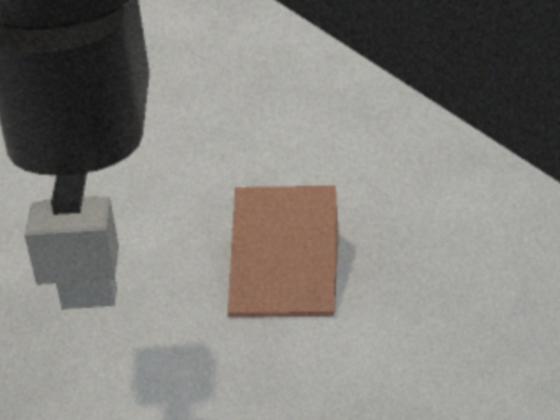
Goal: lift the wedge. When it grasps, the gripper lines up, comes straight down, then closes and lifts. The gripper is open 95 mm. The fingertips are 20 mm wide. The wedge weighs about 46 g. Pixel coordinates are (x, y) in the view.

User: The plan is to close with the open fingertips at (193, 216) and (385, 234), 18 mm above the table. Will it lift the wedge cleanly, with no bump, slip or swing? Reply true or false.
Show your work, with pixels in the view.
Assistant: Way in: clear.
The fingers overlap it by 12 mm from their tips.
Width at the pads: 52 mm
Once gripped, the pads press on it about 15° from head-on.
Weight: about 46 g
Center of mass: (285, 246), 8 mm horizontally from the middle of where it's gripped
The pads can hold that.
Answer: true
